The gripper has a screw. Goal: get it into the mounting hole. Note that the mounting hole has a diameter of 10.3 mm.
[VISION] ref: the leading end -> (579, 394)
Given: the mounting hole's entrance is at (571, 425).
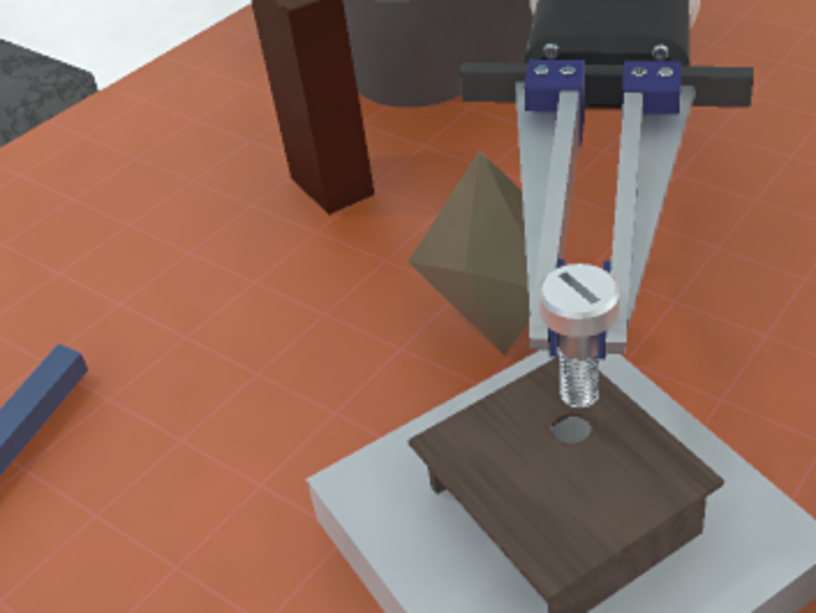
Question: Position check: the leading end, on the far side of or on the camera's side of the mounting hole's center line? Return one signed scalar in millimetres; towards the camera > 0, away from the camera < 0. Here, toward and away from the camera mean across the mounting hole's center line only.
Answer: 0
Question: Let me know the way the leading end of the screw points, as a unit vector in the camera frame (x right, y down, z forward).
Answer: [0.04, 0.74, 0.67]
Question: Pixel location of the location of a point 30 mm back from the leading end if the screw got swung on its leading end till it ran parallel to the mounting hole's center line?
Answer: (578, 307)
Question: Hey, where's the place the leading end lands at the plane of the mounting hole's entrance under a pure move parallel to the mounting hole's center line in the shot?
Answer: (580, 424)
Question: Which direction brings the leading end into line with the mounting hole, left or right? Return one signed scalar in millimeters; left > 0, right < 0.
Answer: +2
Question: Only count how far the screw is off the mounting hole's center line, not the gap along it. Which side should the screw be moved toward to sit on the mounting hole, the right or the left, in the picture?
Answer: left
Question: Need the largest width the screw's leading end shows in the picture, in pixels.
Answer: 38 px
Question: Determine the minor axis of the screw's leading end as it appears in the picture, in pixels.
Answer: 28 px
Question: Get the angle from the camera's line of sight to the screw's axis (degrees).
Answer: 43 degrees
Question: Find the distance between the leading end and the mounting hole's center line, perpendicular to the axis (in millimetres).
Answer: 2 mm
